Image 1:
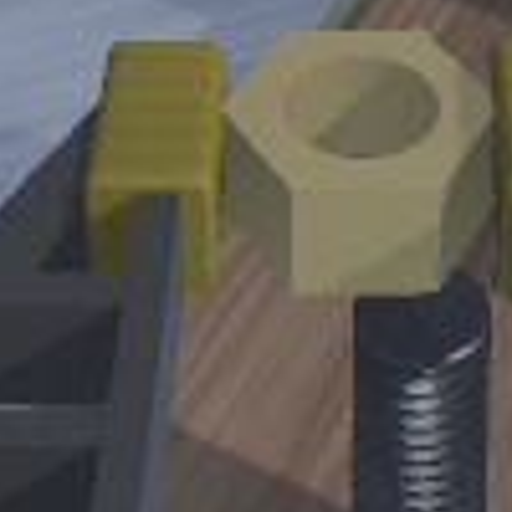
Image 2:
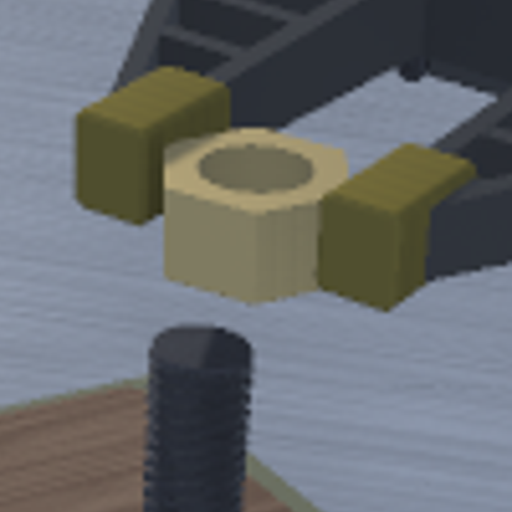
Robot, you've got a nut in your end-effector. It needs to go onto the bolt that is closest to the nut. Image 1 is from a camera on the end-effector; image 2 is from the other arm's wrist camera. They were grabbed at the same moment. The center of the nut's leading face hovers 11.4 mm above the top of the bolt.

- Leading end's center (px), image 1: x=357, y=208
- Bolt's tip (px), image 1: x=422, y=307
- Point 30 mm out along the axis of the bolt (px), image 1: x=428, y=15
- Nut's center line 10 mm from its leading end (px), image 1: x=360, y=107
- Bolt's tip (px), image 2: x=202, y=346
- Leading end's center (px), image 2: x=253, y=260
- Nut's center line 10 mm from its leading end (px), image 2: x=256, y=170
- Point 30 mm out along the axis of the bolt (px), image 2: x=217, y=76
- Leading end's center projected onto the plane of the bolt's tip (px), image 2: x=246, y=358
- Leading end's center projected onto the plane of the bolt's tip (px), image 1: x=357, y=314

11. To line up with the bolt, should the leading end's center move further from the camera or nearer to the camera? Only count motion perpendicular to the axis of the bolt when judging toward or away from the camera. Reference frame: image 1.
Further

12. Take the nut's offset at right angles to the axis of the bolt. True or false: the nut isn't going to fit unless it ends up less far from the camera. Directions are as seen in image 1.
False
